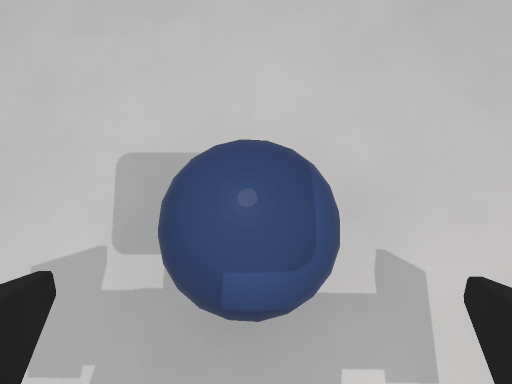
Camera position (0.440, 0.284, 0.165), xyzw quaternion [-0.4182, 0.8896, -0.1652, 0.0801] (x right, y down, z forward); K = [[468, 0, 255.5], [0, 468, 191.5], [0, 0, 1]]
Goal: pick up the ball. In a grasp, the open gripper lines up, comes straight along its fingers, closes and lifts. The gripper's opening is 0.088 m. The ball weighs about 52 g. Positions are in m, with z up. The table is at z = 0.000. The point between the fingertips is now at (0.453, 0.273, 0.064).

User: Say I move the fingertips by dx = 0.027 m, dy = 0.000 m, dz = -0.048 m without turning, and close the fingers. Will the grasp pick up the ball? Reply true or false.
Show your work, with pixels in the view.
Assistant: Open fingertips: (72, 246) and (342, 249)
Their height above the table: 0.016 m
Way in: clear.
The fingers overlap it by 0.032 m from their tips.
Width at the pads: 0.052 m
Once gripped, the pads press on it about 10° from head-on.
Weight: about 52 g
Center of mass: (249, 229)
The pads can hold that.
Answer: true

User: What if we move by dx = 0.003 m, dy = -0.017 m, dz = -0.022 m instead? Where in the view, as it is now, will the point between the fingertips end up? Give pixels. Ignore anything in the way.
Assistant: (300, 249)

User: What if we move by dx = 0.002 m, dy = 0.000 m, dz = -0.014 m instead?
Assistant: (252, 289)
